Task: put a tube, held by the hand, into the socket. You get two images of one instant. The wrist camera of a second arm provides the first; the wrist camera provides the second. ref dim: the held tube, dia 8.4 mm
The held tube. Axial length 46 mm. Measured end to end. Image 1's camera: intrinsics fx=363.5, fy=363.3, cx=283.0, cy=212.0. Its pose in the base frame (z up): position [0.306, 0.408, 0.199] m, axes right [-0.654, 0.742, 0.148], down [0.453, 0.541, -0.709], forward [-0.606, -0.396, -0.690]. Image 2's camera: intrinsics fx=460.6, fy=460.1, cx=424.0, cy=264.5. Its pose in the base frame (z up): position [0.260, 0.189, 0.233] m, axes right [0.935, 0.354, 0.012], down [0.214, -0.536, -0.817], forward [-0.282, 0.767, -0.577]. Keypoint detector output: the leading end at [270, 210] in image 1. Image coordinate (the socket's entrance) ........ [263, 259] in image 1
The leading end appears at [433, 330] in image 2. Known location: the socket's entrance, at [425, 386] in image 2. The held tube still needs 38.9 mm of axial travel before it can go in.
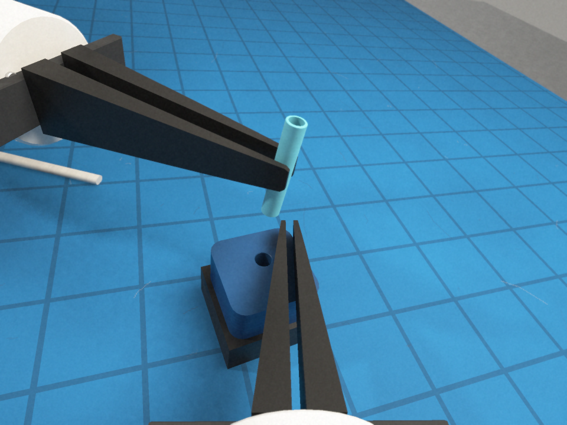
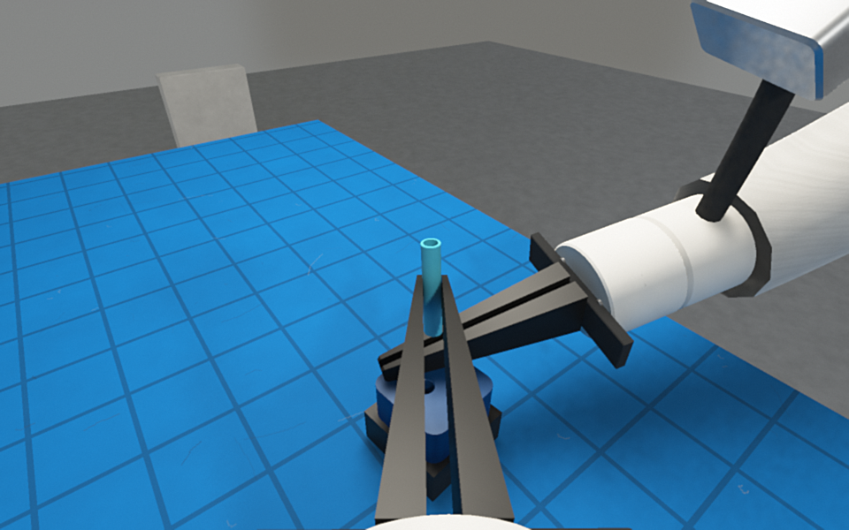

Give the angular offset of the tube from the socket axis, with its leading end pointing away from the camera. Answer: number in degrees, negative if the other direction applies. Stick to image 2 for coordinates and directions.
-4
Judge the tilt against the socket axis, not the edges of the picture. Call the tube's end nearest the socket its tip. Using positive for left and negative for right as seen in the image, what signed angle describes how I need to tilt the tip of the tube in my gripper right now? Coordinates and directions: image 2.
3°
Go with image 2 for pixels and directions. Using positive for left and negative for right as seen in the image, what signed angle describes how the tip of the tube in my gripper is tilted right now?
-3°
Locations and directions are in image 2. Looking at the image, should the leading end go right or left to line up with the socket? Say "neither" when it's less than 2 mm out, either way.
left
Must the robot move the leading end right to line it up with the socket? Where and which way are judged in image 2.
no
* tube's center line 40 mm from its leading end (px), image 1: [292, 135]
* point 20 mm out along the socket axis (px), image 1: [267, 234]
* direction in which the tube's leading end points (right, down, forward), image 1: [-0.23, 0.71, 0.67]
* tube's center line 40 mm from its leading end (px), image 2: [431, 256]
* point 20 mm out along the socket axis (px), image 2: [426, 359]
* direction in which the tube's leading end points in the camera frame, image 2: [0.03, 0.86, 0.51]
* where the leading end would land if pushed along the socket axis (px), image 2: [431, 386]
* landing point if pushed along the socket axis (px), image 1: [261, 263]
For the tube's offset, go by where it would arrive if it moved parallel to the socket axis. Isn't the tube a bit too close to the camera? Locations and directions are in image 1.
Yes
